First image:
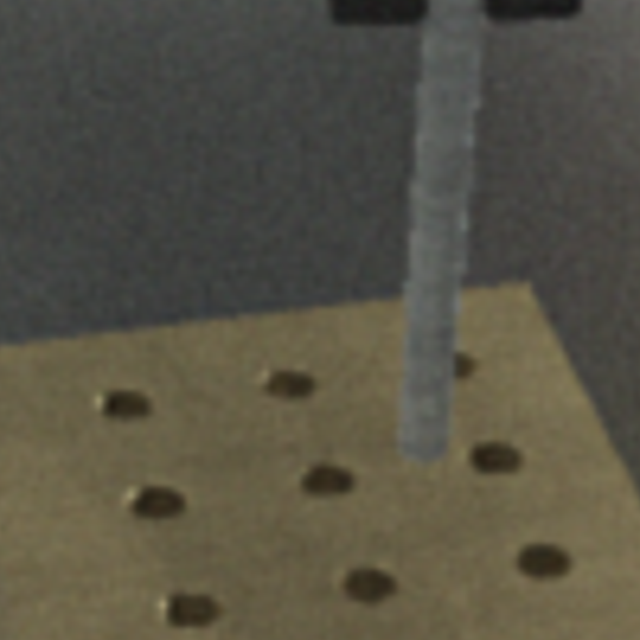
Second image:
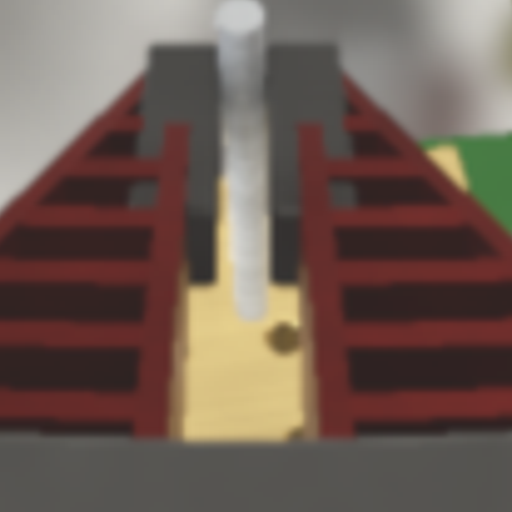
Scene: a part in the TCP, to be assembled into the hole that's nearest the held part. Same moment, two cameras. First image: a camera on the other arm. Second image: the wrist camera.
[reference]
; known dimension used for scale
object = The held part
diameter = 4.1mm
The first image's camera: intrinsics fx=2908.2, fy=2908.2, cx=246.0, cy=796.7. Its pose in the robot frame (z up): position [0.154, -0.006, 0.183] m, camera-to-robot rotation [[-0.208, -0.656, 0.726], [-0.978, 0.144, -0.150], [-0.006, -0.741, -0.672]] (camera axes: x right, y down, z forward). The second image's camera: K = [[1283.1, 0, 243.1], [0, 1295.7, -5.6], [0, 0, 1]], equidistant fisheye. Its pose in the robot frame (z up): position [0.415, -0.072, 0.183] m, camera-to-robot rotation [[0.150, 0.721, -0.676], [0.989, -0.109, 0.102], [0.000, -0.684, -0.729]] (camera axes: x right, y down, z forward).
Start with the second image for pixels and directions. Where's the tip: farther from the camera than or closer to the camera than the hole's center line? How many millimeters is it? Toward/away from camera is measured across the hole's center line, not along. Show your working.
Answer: The second image: tip at (252, 307), hole at (284, 337)
The first image: tip at (422, 448), hole at (369, 583)
Let g be the gap along the axis, d the offset away from the second image's camera, and s the offset to the right in the second image
s ≈ -4.2 mm
In the second image it looks 3.4 mm out along the axis: 0.47 g + 0.88 d + 0.02 s = 3.4
In the first image it looks 10.9 mm out along the axis: 0.79 g - 0.61 d - 0.04 s = 10.9
Solving: g = 11.8 mm, d = -2.3 mm
Final answer: Closer, 2.3 mm
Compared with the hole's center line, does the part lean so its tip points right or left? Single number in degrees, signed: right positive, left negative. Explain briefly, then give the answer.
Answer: Tip at (252, 307)
50 mm back along its center line: (240, 35)
If it were straight, that would be at (255, 30)
The difference has a component of 14.3 px left
At about 11.14 px/mm, that's 14.3 / 11.14 = 1.3 mm
Its tail end leans asin(1.3 / 50) = 1° that way, so its tip points right
Final answer: 1
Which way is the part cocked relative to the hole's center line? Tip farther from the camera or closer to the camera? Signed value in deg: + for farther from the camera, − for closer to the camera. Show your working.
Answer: Tip at (252, 307)
50 mm back along its center line: (240, 35)
If it were straight, that would be at (255, 30)
The difference has a component of 6.0 px closer to the camera
At about 8.43 px/mm, that's 6.0 / 8.43 = 0.7 mm
Its tail end leans asin(0.7 / 50) = 1° that way, so its tip points farther from the camera
Final answer: 1
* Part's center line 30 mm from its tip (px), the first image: (446, 110)
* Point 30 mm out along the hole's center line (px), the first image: (378, 270)
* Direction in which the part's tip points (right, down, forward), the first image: [-0.02, 0.75, 0.66]
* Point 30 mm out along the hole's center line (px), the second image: (291, 208)
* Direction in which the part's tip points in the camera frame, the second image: [0.03, 0.67, 0.74]
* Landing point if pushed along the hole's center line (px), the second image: (251, 352)
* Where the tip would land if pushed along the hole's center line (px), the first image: (417, 565)
